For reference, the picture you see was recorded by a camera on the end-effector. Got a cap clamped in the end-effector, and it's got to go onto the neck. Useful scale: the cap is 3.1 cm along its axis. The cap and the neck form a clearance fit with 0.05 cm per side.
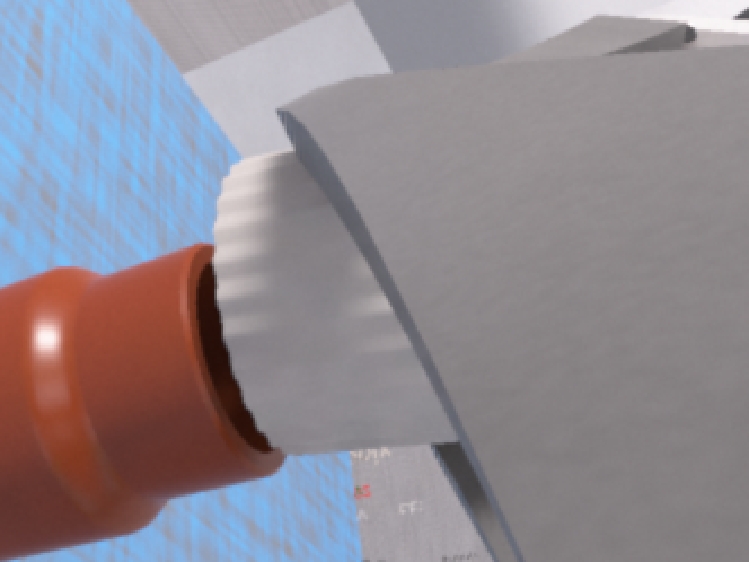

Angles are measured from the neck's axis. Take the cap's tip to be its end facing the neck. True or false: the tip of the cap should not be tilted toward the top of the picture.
True
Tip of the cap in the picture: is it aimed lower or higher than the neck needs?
higher
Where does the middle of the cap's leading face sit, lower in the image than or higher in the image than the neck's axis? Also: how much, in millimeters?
5 mm higher
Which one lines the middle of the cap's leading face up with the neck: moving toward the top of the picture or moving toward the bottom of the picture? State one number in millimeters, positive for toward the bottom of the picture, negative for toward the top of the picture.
5
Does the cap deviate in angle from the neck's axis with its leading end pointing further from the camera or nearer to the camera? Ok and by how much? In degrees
1.0° further
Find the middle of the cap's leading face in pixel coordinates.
(274, 305)
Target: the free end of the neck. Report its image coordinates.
(242, 355)
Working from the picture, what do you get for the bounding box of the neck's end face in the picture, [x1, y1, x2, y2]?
[187, 245, 291, 470]
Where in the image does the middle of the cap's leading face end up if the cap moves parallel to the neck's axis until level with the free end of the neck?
(232, 318)
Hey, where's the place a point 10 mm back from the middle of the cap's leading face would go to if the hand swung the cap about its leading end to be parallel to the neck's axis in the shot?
(351, 281)
